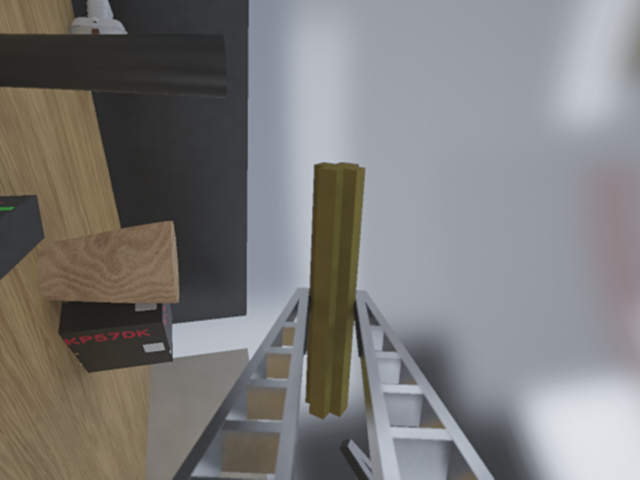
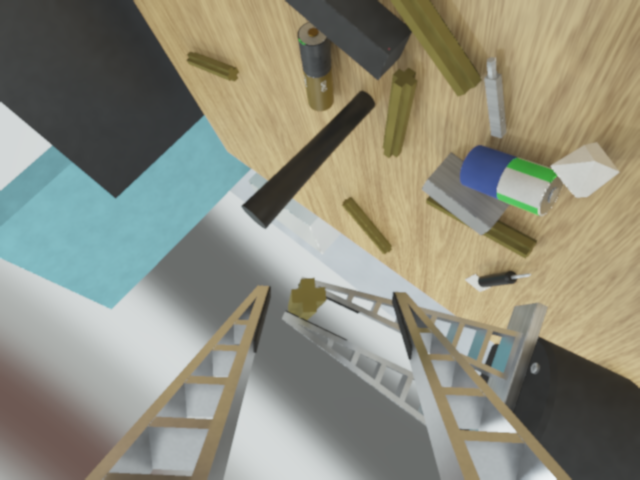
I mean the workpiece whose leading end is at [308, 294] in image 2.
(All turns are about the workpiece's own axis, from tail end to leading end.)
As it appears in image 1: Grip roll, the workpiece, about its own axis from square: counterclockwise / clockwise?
clockwise
